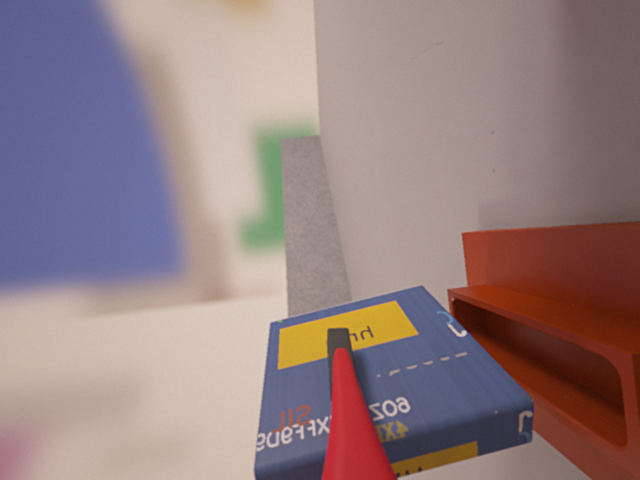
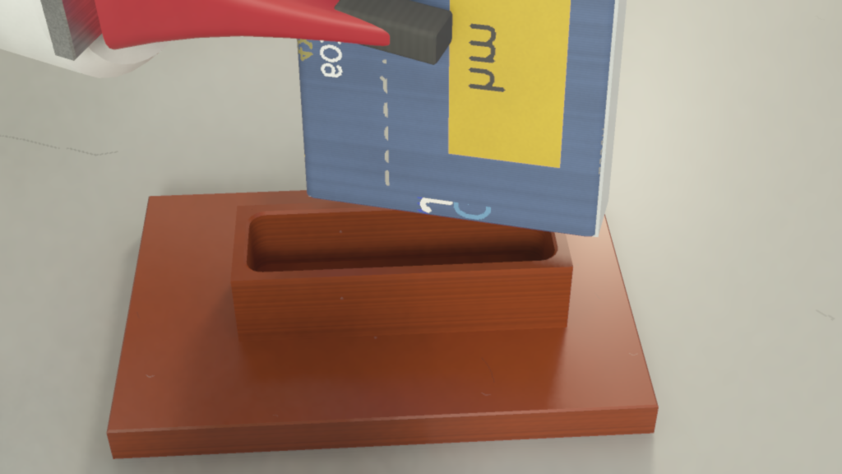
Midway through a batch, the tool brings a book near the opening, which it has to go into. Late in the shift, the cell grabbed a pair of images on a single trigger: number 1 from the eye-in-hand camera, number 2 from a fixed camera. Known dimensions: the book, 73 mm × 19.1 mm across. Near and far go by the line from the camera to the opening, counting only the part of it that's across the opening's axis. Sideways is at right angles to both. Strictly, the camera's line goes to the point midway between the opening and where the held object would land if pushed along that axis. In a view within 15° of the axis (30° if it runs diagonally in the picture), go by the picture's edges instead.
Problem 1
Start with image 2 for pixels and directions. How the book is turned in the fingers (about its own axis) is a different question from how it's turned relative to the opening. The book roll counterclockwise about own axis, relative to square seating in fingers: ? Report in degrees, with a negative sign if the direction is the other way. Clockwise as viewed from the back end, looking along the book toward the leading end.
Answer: 9

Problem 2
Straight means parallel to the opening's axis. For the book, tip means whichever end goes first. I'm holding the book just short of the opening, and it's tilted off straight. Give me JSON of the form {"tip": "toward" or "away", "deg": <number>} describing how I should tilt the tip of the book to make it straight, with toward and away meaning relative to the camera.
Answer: {"tip": "away", "deg": 7}

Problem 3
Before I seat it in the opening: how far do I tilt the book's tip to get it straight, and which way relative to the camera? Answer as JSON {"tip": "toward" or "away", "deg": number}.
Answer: {"tip": "away", "deg": 7}

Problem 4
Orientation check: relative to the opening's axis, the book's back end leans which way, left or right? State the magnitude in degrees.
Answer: 0°

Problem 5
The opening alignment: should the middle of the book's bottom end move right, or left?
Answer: Left

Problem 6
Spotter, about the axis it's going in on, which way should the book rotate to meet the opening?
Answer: Counterclockwise

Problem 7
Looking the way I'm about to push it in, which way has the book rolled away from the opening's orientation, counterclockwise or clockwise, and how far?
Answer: Clockwise, 19°.

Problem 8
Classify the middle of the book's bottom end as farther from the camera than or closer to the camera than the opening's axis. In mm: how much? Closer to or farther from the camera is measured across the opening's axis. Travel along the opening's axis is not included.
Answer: 3.3 mm farther

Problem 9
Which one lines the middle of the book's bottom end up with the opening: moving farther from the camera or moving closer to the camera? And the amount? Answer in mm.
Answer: 3.3 mm closer
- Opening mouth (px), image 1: [506, 347]
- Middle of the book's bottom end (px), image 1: [461, 342]
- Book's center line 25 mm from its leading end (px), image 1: [404, 357]
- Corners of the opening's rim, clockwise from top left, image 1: [450, 296], [616, 362], [626, 457], [455, 340]
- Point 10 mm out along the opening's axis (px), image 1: [479, 350]
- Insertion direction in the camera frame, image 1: [0.99, -0.11, 0.03]
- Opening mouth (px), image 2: [400, 235]
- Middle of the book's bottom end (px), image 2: [456, 198]
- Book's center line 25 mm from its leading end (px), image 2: [457, 107]
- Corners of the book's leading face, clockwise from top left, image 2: [329, 161], [607, 199], [596, 238], [305, 196]
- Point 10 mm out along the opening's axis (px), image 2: [399, 203]
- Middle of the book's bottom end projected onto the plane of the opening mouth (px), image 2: [455, 226]
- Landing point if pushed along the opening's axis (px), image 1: [483, 340]

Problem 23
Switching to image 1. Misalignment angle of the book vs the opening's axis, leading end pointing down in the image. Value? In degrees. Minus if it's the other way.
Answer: -6

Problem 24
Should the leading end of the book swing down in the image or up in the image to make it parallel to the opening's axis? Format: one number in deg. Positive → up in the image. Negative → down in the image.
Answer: -6

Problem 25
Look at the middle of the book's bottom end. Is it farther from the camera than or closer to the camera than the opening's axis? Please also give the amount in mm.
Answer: 13.8 mm farther

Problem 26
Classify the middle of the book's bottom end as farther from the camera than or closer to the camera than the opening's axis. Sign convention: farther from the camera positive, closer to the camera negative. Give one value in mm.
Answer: 13.8
